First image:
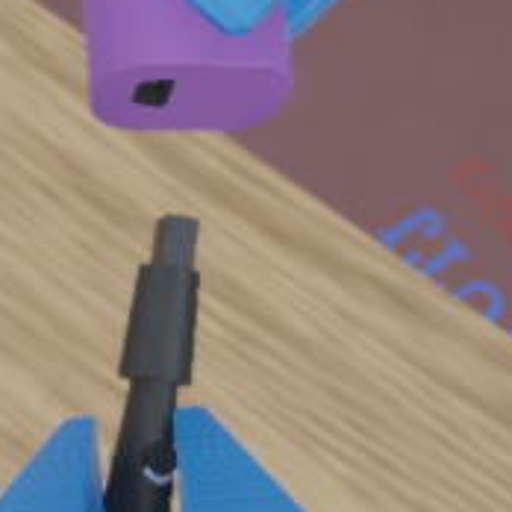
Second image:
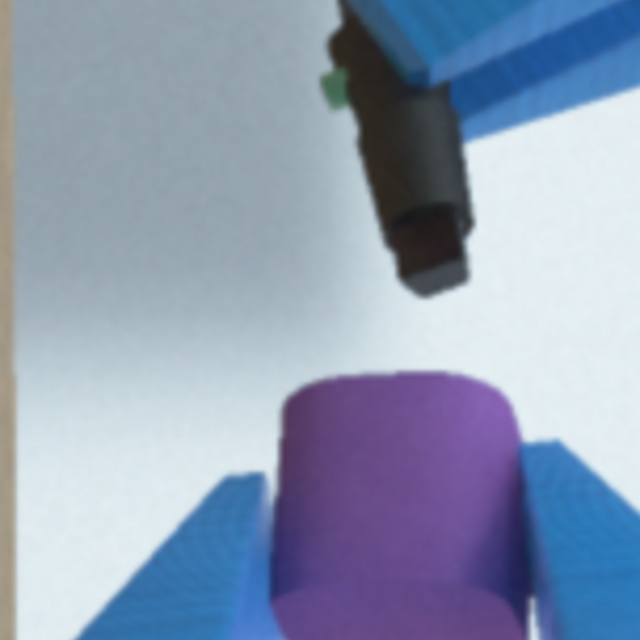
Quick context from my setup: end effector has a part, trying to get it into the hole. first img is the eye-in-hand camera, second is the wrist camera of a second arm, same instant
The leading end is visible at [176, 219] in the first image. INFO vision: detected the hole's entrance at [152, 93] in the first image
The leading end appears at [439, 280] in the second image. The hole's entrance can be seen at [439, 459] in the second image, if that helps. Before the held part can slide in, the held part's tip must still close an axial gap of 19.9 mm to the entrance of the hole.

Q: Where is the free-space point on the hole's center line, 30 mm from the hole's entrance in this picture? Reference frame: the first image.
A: [169, 287]

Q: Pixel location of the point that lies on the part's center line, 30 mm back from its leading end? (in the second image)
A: [400, 91]

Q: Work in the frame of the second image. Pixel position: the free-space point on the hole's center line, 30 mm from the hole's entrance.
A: [445, 208]

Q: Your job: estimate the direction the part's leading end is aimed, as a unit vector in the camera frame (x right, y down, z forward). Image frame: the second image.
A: [0.19, 0.72, -0.67]

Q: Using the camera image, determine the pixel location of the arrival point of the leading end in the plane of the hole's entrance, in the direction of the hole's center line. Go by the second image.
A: [434, 451]

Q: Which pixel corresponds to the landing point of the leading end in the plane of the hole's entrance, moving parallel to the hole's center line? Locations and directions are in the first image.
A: [164, 93]

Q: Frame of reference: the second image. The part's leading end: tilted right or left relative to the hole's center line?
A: Right

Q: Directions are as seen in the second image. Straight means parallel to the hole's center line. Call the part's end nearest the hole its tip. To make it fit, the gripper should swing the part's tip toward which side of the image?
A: Left

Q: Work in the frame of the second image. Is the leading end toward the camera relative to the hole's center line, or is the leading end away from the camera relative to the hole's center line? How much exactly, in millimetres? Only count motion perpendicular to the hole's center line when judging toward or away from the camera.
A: Toward, 1.8 mm

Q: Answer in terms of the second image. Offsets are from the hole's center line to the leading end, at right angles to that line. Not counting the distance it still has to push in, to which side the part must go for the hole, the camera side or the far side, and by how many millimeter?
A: To the far side, 1.8 mm.

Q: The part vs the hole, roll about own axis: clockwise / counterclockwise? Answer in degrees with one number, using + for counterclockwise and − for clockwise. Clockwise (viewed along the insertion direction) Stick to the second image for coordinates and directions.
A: -9.2

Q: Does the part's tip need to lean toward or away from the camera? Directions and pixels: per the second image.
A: It needs to lean away from the camera.

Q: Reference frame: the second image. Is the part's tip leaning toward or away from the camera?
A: It's leaning toward the camera.

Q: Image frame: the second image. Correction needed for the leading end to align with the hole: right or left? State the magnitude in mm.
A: Right, 0.5 mm
